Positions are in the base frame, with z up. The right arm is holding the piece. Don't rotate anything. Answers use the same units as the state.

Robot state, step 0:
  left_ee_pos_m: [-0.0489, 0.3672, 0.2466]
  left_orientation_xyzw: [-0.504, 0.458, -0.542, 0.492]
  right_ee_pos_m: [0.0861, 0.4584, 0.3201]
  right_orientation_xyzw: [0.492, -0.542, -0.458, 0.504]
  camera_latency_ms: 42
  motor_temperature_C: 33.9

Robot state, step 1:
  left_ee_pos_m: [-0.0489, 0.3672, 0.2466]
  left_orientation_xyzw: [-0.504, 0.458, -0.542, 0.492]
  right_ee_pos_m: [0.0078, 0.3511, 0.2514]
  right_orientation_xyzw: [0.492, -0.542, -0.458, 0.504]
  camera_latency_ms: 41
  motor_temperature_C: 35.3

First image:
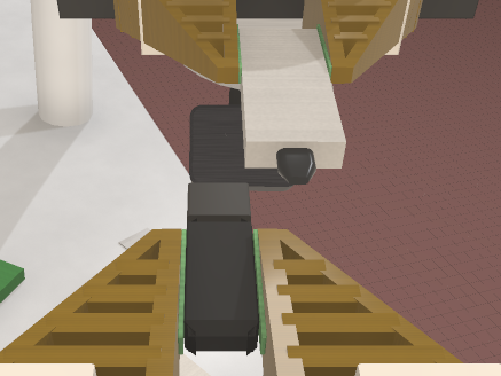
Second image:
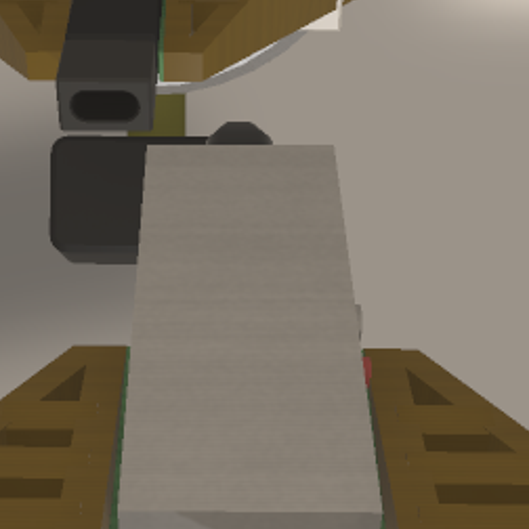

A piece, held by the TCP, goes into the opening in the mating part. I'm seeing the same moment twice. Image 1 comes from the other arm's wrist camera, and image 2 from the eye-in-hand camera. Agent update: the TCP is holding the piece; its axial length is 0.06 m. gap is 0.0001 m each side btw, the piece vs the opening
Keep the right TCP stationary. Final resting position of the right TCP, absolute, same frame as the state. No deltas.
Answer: [0.0078, 0.3511, 0.2514]
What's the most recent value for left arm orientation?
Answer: [-0.504, 0.458, -0.542, 0.492]
